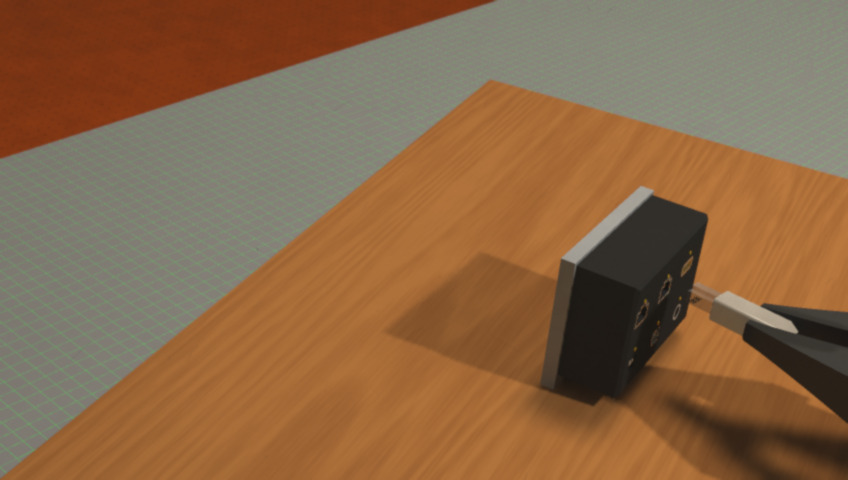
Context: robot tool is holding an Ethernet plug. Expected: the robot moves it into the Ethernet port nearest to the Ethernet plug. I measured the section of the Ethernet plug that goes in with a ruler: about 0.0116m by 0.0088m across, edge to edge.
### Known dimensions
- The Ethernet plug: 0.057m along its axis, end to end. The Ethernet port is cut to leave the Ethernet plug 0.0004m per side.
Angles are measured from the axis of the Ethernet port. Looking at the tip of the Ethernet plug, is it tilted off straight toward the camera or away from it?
Away
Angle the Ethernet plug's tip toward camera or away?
toward
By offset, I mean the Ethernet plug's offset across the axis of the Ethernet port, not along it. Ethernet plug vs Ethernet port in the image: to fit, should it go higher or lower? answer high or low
low
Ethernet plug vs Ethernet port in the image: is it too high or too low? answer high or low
high
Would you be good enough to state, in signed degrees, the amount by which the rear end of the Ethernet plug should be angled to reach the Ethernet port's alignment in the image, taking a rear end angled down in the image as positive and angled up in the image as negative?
-5°
